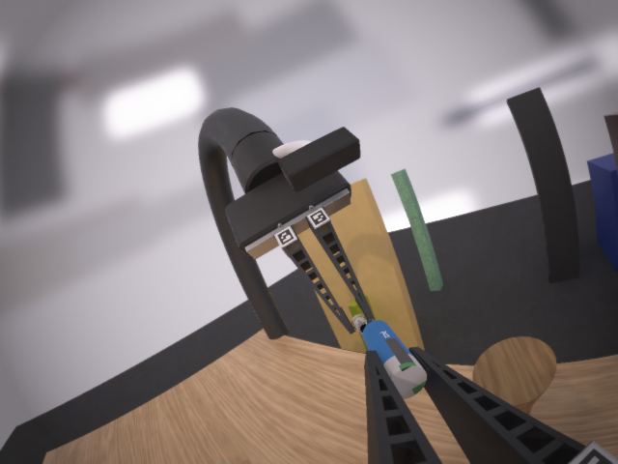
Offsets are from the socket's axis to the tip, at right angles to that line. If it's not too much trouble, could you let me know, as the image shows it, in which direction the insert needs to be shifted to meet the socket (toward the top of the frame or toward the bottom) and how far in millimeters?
Toward the bottom of the frame, 6.4 mm

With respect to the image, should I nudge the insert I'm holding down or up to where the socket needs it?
down

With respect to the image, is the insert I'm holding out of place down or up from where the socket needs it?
up

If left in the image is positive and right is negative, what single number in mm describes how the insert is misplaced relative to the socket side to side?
-1.4 mm

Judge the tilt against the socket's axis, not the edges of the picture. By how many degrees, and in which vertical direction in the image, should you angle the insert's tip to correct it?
9° down
